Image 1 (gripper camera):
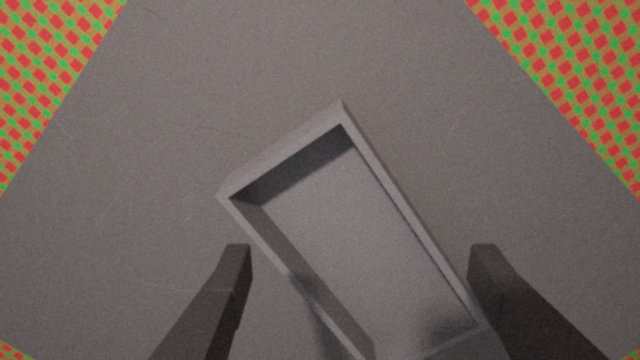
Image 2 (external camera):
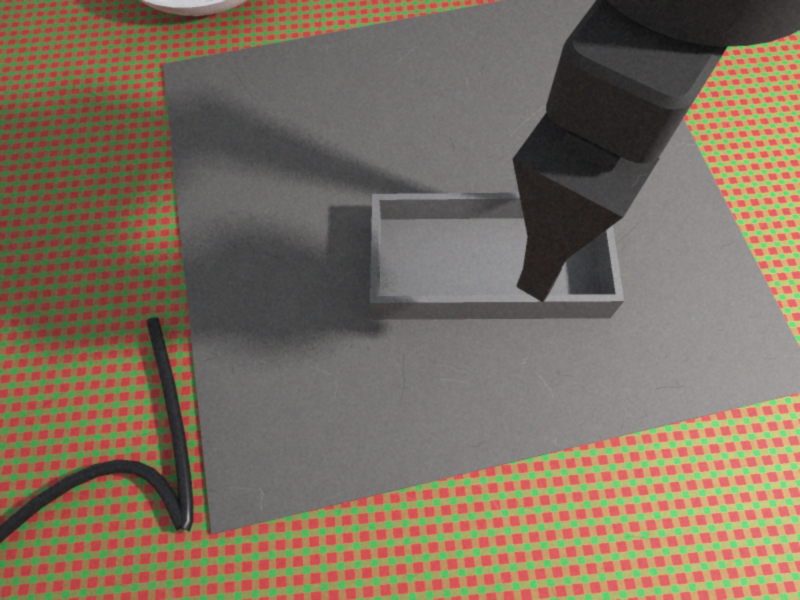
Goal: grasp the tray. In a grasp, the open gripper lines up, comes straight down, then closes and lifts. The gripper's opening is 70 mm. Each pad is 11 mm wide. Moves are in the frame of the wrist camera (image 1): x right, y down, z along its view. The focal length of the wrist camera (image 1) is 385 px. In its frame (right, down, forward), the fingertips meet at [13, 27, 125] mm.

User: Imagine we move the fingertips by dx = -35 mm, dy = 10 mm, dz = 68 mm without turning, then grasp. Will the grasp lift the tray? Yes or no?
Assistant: Yes

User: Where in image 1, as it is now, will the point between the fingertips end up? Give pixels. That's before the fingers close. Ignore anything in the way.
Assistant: [276, 252]

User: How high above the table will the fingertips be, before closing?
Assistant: 14 mm

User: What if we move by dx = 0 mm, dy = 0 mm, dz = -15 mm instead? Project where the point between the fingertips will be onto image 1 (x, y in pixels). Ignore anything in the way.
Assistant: [365, 273]

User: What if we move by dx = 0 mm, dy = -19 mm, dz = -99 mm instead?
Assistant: [510, 285]
